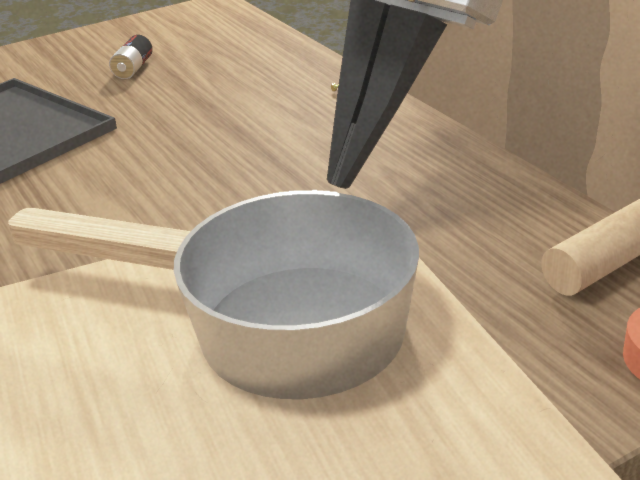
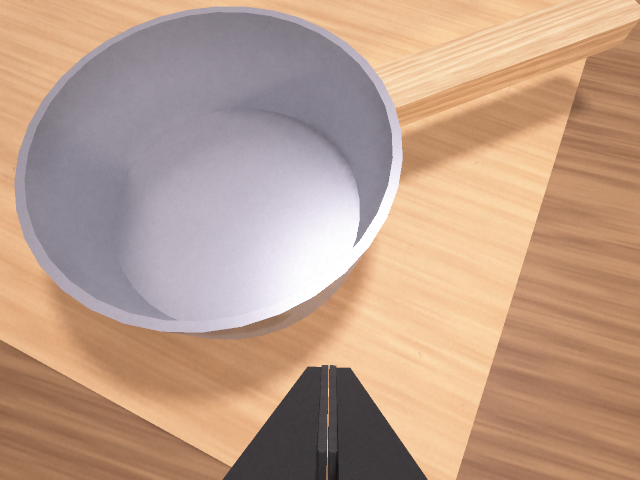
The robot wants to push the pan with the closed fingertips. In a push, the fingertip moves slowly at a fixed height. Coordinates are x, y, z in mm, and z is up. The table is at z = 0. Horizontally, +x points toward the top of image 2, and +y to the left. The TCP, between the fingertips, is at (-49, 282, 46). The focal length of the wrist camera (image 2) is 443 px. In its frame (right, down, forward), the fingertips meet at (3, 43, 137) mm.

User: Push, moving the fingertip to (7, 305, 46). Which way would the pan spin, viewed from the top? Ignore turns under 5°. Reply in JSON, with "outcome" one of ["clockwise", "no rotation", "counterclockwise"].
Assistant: {"outcome": "no rotation"}

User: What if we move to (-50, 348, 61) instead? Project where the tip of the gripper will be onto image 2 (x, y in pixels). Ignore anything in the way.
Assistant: (92, 375)

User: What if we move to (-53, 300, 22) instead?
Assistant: (278, 396)

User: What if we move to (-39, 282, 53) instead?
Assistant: (328, 342)

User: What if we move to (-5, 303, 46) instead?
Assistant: (267, 247)

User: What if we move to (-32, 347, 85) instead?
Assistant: (63, 289)

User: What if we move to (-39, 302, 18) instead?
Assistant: (273, 360)
